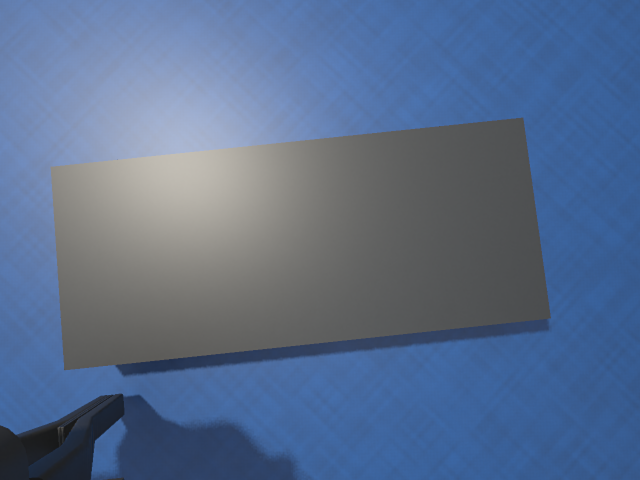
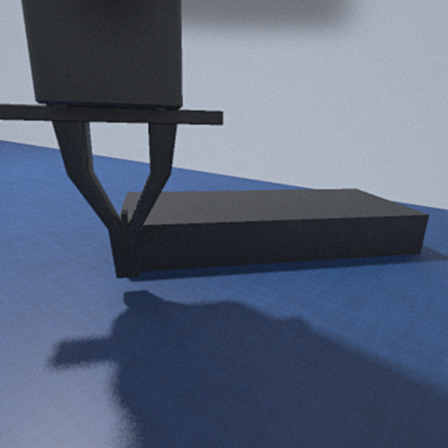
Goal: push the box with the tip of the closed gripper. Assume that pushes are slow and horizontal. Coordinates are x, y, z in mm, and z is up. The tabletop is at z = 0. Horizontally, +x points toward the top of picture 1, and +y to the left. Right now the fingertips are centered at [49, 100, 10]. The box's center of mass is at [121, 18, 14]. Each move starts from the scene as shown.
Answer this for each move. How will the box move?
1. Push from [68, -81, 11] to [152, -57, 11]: It slides, and turns counterclockwise by about 30° (seen from above).
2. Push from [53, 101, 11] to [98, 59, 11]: It slides, and turns clockwise by about 15° (seen from above).
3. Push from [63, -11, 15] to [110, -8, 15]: It slides, and turns counterclockwise by about 15° (seen from above).
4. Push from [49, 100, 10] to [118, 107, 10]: It slides, and turns clockwise by about 20° (seen from above).
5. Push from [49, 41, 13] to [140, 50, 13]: It slides, and turns clockwise by about 35° (seen from above).
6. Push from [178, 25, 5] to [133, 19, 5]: It slides along with almost no turn.
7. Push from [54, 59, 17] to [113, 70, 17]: It slides, and turns clockwise by about 20° (seen from above).
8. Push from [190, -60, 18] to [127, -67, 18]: It slides, and turns clockwise by about 20° (seen from above).
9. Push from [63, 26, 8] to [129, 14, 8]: It slides along with almost no turn.
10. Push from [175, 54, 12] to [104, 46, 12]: It slides, and turns counterclockwise by about 30° (seen from above).
